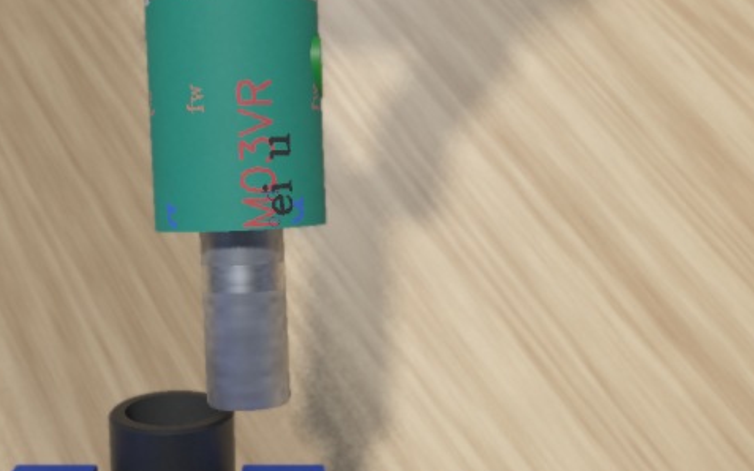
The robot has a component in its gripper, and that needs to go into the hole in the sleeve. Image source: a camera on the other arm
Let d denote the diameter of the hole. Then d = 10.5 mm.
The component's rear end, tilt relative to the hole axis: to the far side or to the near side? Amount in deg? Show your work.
If it were straight, the component would be seen about 71° from end-on
It's seen about 79° from end-on
Its rear end leans 79 - 71 = 8° to the far side, so its tip points to the near side
Final answer: far side, 8°
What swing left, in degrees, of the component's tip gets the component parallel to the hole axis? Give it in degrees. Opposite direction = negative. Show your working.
Tip at (249, 402)
30 mm back along its center line: (237, 130)
If it were straight, that would be at (245, 130)
The difference has a component of 7.0 px left
At about 9.36 px/mm, that's 7.0 / 9.36 = 0.7 mm
Its rear end leans asin(0.7 / 30) = 1° that way, so its tip points right
Final answer: 1
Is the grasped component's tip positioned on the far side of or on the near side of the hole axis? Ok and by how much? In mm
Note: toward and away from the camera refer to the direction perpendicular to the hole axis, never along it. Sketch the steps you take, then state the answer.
Tip at (249, 402), hole at (171, 409)
Gap along the axis ≈ 1.4 mm
Pushed straight in, it lands at (249, 415)
Its miss has a component of 9.1 px to the near side
Scale that way ≈ 3.04 px/mm
Offset = 9.1 / 3.04 = 3.0 mm
Final answer: near side, 3.0 mm
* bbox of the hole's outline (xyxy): [124, 394, 218, 425]
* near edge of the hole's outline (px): (170, 425)
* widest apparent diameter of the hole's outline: 94 px
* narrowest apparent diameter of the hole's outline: 31 px
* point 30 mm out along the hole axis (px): (164, 142)
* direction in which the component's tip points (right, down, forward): [0.04, 1.00, 0.05]
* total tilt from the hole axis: 8°
